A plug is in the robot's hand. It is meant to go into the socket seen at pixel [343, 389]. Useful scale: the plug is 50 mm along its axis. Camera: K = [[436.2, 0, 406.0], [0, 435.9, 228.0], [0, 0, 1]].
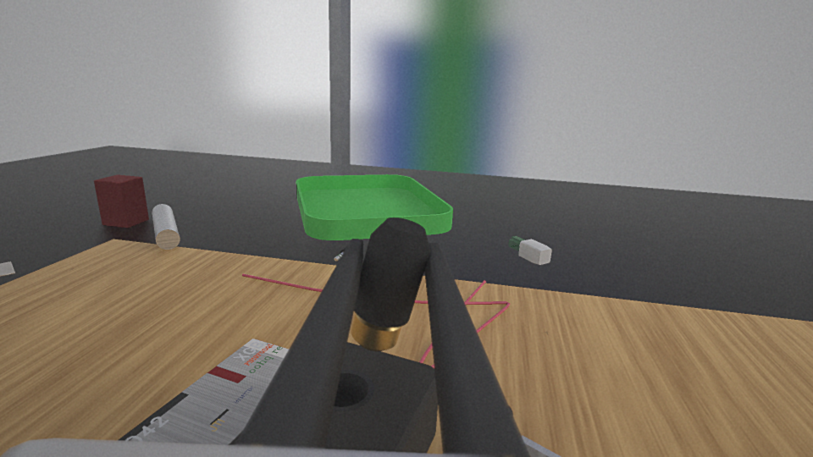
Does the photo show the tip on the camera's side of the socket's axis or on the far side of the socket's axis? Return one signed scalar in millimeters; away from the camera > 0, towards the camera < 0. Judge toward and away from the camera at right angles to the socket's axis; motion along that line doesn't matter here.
+8

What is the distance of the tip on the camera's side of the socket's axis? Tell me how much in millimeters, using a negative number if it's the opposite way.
-8

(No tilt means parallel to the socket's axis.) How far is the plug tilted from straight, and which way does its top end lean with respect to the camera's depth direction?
2 degrees, top end toward the camera

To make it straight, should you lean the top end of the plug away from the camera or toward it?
away

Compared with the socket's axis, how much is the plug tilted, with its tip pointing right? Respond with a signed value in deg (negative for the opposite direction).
-13

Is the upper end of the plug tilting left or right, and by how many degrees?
Right, 13 degrees
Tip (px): (372, 340)
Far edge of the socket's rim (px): (344, 373)
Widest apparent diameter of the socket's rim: 51 px
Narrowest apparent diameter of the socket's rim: 33 px
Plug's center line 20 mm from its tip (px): (385, 297)
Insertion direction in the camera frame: [-0.04, 0.95, 0.32]
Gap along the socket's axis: 16 mm
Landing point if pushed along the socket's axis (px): (371, 375)
